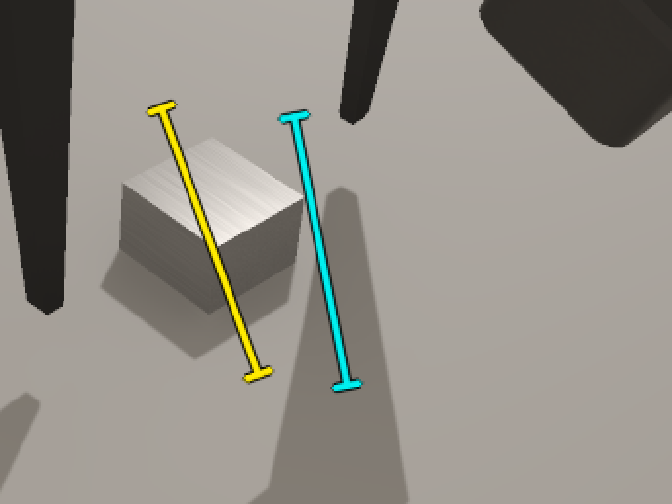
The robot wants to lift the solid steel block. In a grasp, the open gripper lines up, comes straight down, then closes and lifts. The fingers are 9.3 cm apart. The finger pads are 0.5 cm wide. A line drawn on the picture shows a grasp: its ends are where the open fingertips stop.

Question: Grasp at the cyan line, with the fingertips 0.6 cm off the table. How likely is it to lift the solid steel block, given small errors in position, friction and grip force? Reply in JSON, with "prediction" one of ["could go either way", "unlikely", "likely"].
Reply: {"prediction": "unlikely"}
